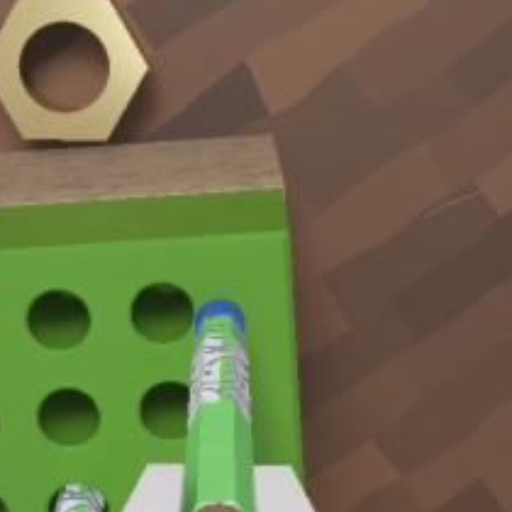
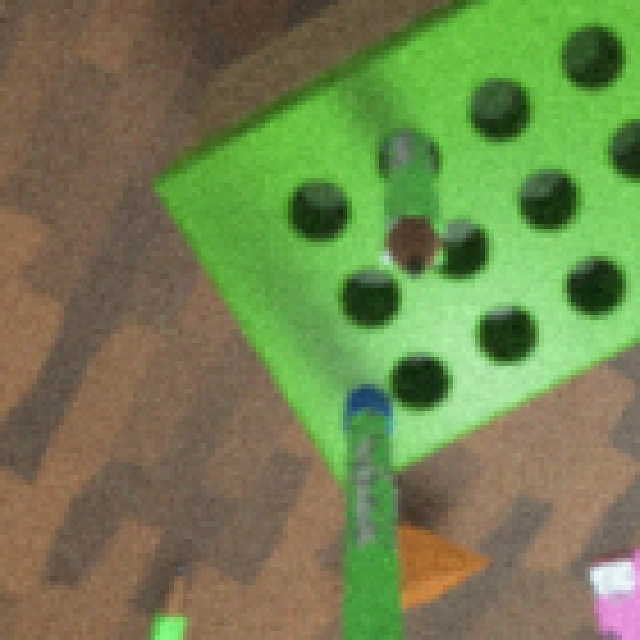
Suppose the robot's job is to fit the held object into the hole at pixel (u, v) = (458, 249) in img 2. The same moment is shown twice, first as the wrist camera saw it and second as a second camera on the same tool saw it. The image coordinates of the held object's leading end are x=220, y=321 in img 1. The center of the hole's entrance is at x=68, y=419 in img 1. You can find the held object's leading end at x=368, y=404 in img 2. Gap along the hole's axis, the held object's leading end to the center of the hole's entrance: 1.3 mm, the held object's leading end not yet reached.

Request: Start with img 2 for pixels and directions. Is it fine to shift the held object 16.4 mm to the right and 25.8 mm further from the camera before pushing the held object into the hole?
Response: No. That move goes the wrong way. Swing the held object's tail end 3° nearer to the camera, pivoting on its leading end. Shift the held object 16.4 mm to the right and 25.8 mm nearer to the camera. Then guide it straight in.
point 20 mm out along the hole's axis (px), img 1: x=56, y=465
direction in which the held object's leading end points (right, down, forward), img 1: [-0.01, -0.23, 0.97]
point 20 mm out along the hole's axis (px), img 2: x=464, y=278
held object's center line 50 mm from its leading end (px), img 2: x=371, y=545
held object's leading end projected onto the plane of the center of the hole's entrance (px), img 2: x=368, y=401
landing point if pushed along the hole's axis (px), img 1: x=220, y=318
